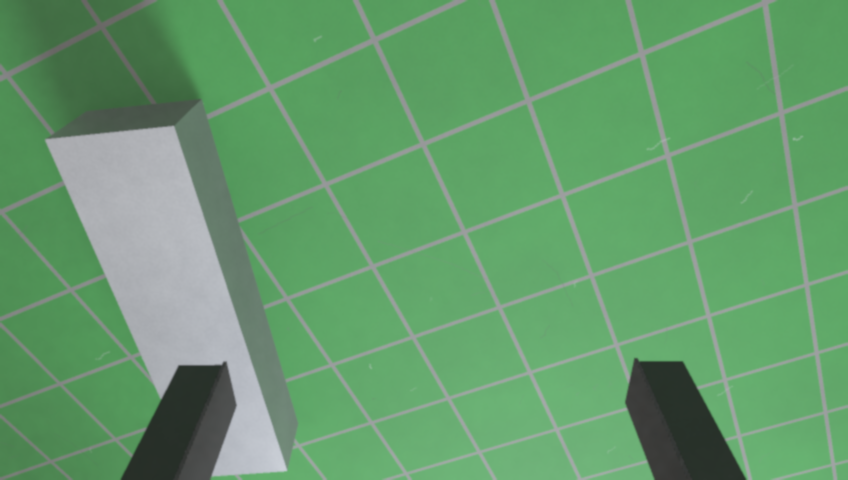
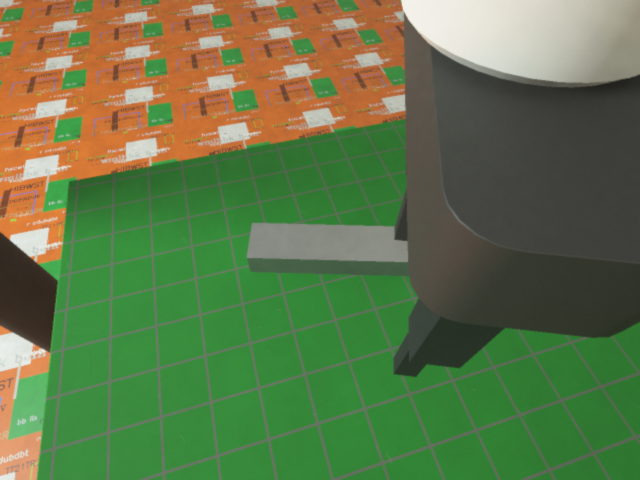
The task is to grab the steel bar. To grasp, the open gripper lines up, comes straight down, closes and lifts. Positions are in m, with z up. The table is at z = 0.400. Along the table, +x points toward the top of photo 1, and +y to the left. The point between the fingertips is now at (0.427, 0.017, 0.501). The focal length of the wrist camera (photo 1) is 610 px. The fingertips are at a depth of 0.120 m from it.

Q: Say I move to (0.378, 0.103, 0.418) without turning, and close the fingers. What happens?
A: It's held firmly, and lifts cleanly.

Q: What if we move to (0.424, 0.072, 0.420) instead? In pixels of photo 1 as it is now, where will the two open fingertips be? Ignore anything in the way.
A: (130, 206) and (378, 203)

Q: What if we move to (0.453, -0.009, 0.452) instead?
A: (377, 159) and (697, 155)

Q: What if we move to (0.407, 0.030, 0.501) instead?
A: (186, 452) and (552, 450)

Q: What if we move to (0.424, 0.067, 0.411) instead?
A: (157, 191) and (395, 189)

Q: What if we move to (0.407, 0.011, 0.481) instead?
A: (293, 385) and (615, 382)
